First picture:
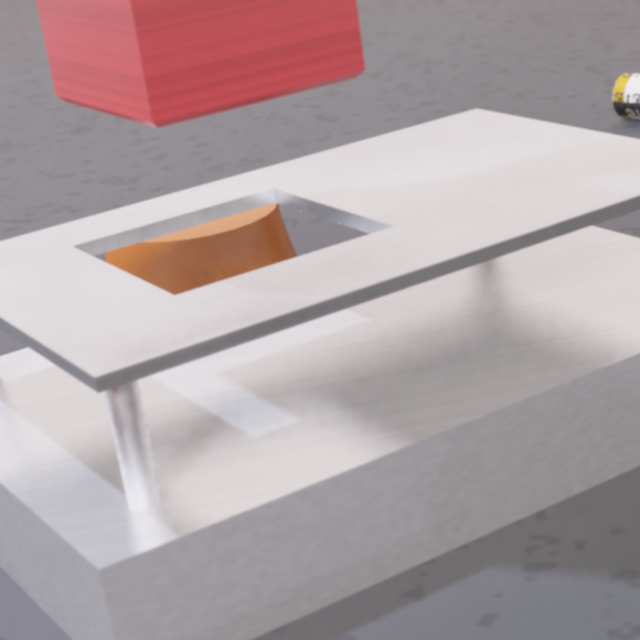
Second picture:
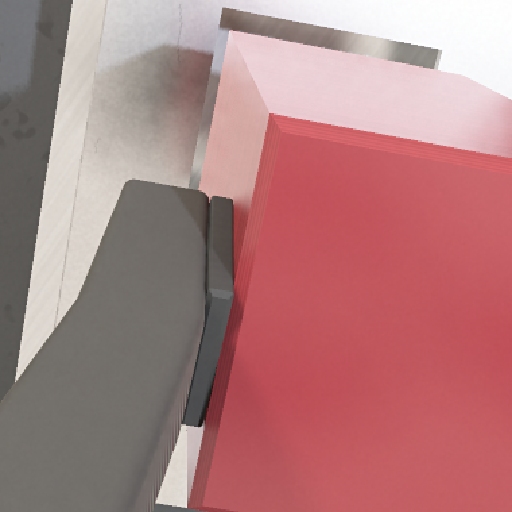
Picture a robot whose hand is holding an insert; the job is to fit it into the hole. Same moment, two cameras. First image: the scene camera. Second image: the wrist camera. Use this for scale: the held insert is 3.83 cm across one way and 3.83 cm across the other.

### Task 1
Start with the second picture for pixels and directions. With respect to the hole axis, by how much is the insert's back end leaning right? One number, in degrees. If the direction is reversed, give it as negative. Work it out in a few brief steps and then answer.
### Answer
Tip at (320, 166)
50 mm back along its center line: (373, 256)
If it were straight, that would be at (373, 255)
The difference has a component of 0.7 px left
At about 8.32 px/mm, that's 0.7 / 8.32 = 0.1 mm
Its back end leans asin(0.1 / 50) = 0° that way
Final answer: 0
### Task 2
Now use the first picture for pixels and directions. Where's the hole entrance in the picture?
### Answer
(228, 236)
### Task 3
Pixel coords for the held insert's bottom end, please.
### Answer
(207, 90)
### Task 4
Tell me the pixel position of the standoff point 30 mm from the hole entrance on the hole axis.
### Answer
(199, 63)
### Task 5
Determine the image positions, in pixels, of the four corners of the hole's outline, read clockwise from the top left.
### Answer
(71, 246), (273, 188), (394, 226), (174, 295)
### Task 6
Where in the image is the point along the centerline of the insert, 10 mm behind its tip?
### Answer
(197, 29)
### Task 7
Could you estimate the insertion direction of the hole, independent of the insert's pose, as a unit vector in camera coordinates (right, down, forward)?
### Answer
[0.12, 0.91, 0.39]
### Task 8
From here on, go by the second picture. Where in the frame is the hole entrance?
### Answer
(309, 138)
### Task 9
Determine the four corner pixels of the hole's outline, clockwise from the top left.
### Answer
(222, 7), (442, 49), (390, 261), (181, 224)
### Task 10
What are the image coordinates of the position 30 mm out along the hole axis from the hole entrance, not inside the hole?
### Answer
(331, 173)
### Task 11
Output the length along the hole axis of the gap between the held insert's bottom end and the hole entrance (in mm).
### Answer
25.7 mm
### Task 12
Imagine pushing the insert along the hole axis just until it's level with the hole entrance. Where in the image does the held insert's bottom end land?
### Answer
(302, 137)
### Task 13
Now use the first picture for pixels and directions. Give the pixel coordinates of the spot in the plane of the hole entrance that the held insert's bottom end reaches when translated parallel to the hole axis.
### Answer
(232, 237)
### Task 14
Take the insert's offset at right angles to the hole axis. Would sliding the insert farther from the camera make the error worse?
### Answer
No
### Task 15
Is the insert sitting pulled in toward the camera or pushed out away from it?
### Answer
Pulled in toward the camera, 1.1 mm.
